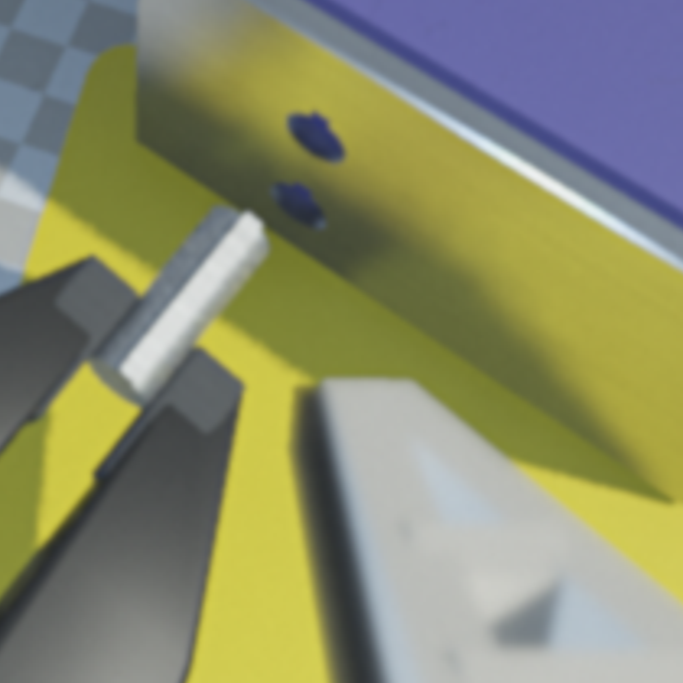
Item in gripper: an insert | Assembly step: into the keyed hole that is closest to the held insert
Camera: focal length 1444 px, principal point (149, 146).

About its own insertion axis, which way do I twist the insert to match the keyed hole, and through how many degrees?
Counterclockwise, through 17 degrees.

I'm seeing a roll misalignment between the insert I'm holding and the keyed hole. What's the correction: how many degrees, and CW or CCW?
17° CCW
